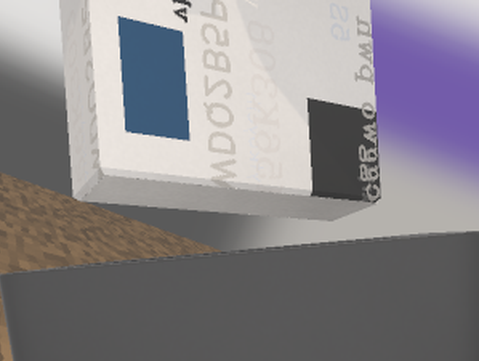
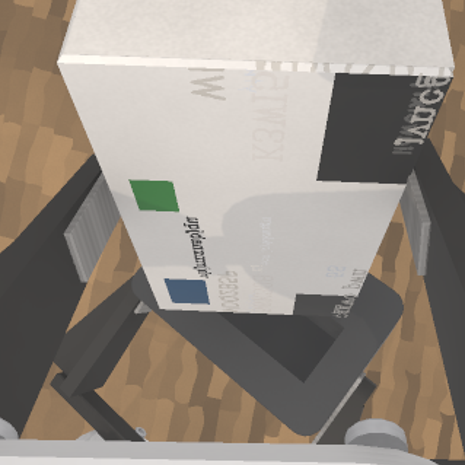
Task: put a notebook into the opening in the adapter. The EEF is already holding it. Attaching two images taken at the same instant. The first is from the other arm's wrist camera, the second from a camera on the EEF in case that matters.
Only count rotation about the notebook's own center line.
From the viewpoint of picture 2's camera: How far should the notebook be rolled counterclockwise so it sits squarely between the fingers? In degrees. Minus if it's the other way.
1
